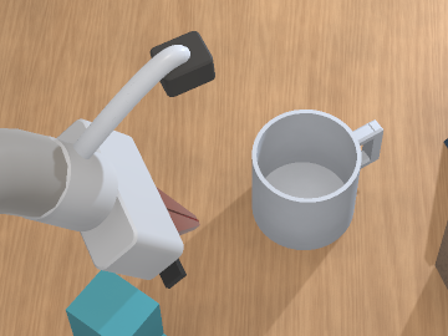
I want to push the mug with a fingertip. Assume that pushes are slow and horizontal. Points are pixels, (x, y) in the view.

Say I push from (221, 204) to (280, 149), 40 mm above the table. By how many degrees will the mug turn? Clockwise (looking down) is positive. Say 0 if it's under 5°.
29
